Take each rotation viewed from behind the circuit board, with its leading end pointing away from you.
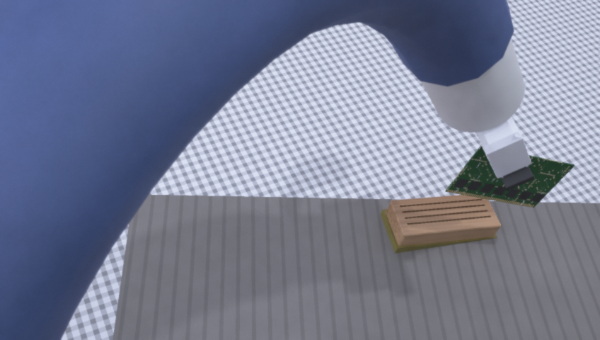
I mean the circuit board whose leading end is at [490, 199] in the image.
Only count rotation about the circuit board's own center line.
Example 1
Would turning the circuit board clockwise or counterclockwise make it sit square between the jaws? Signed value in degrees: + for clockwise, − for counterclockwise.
-10.4

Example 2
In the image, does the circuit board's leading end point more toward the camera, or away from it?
away

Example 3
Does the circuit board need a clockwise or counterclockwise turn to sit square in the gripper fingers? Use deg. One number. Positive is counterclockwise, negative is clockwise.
10.4
